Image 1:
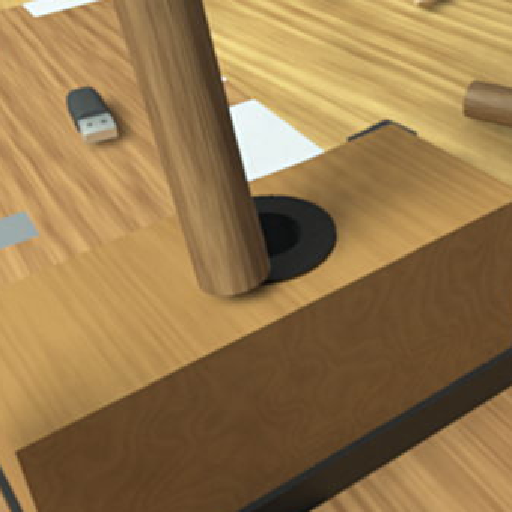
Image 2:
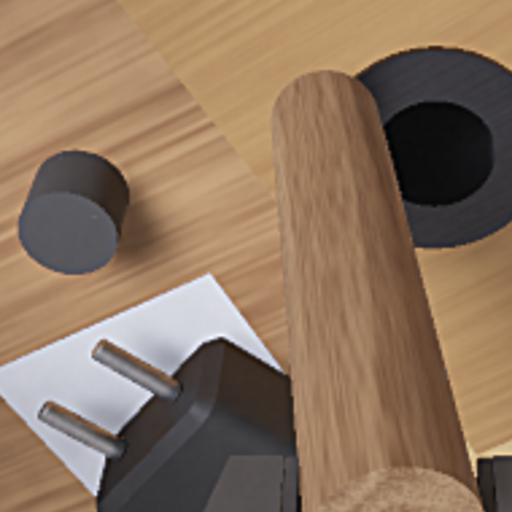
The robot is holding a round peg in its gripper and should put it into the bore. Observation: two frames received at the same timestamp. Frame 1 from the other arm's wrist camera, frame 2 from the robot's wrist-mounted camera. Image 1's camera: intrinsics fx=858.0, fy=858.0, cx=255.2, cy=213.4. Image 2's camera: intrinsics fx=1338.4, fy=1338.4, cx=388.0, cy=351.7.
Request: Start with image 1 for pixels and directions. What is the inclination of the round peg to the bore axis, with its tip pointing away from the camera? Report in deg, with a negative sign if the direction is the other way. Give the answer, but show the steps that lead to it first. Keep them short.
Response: If it were straight, the round peg would be seen about 53° from end-on
It's seen about 60° from end-on
Its back end leans 60 - 53 = 7° away from the camera, so its tip points towards the camera
=> -7

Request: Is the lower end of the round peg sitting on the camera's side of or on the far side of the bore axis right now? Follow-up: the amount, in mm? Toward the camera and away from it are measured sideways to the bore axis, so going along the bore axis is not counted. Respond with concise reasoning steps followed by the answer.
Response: Image 1: tip at (234, 274), bore at (262, 234)
Image 2: tip at (325, 122), bore at (434, 155)
Let g be the gap along the axis, d the offset away from image 1's camera, and s the offset to the right in image 1
s ≈ -6.2 mm
In image 1 it looks -6.6 mm out along the axis: 0.82 g + 0.57 d + 0.01 s = -6.6
In image 2 it looks -13.2 mm across the axis (right is positive): 1.0 d = -13.2
Solving: g = 1.2 mm, d = -13.2 mm
=> Camera's side, 13.2 mm

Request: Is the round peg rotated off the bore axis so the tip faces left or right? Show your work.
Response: Tip at (234, 274)
30 mm back along its center line: (192, 122)
If it were straight, that would be at (213, 127)
The difference has a component of 21.5 px left
At about 6.15 px/mm, that's 21.5 / 6.15 = 3.5 mm
Its back end leans asin(3.5 / 30) = 7° that way, so its tip points right
=> Right
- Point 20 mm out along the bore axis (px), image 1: (252, 144)
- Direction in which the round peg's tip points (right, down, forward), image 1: [0.22, 0.87, 0.45]
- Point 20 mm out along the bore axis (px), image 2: (439, 245)
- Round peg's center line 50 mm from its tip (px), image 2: (361, 331)
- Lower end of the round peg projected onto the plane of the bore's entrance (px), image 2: (325, 117)
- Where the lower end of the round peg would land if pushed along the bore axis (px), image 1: (234, 280)

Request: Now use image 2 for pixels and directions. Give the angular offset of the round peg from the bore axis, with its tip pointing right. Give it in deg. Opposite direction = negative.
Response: -6

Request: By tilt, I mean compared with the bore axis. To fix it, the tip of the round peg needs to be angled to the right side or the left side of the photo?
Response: It needs to be angled to the right side.
